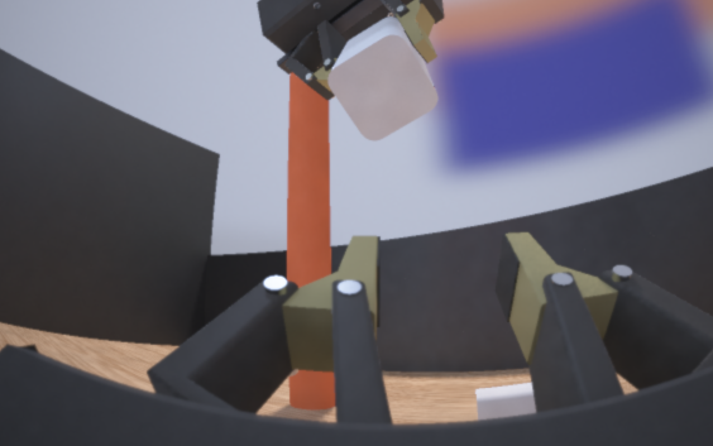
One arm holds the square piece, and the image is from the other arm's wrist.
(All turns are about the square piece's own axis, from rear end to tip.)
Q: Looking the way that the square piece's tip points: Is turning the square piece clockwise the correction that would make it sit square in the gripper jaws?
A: yes

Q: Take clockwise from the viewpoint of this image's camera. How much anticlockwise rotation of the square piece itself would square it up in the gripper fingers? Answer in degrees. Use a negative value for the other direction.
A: 4
